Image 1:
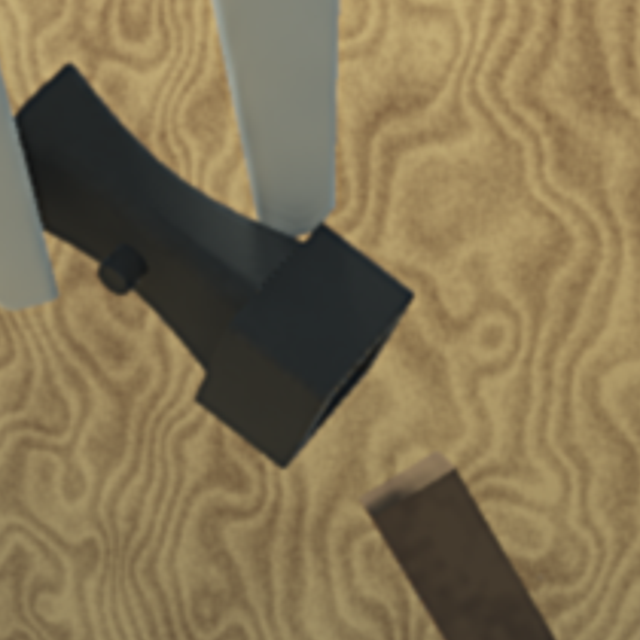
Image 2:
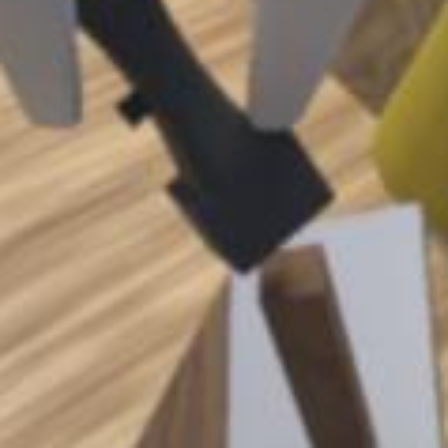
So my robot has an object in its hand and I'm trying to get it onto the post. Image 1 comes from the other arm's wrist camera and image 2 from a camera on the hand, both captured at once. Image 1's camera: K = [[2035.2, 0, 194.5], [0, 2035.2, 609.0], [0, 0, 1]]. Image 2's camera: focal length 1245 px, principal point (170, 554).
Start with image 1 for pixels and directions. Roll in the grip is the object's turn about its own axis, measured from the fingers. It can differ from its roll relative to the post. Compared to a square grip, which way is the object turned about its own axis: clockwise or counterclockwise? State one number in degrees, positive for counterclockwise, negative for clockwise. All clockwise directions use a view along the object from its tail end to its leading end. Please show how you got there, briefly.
Across its leading end, its midline runs from (302, 439) to (394, 331)
Square in the fingers, that would run from (297, 448) to (400, 321)
So it's rolled about 19° counterclockwise
Answer: +19

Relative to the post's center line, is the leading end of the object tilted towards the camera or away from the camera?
towards

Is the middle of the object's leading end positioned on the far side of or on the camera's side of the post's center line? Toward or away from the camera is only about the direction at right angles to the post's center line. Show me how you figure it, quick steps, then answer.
Image 1: leading end at (349, 384), post at (405, 483)
Image 2: leading end at (271, 226), post at (290, 272)
Let g be the gap along the axis, d the offset away from image 1's camera, and s the offset to the right in image 1
s ≈ 0.2 mm
In image 1 it looks 10.0 mm out along the axis: 0.97 g + 0.26 d = 10.0
In image 2 it looks 6.0 mm out along the axis: 0.69 g + 0.7 d - 0.19 s = 6.0
Solving: g = 10.9 mm, d = -2.1 mm
Answer: camera's side

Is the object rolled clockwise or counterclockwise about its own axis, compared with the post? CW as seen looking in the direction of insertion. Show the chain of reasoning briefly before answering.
Across its leading end, its midline runs from (302, 439) to (394, 331)
Matched to the post, that would run from (297, 450) to (400, 318)
So it's rolled about 31° counterclockwise
Answer: counterclockwise

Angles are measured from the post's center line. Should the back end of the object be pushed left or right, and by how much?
Right, 21°

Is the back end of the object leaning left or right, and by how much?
Left, 21°

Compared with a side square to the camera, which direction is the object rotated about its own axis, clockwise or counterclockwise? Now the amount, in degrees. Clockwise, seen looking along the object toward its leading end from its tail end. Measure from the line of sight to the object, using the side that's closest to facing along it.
counterclockwise, 32°

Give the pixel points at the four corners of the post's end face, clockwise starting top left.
(357, 498), (437, 449), (455, 467), (372, 518)

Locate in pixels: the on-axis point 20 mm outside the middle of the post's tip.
(293, 294)

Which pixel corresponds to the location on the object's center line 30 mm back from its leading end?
(84, 178)

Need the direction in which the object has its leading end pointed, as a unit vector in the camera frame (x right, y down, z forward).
[0.78, 0.62, -0.07]

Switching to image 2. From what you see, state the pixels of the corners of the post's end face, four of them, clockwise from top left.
(258, 253), (321, 241), (323, 291), (258, 302)

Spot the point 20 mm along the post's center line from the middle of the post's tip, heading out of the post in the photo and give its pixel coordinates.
(253, 158)

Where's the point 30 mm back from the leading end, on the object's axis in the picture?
(124, 17)

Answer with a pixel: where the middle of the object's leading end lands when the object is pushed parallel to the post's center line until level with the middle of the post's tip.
(290, 285)

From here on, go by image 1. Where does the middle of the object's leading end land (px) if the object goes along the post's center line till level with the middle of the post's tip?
(410, 488)

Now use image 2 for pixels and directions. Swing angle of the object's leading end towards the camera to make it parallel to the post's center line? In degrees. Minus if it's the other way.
-21
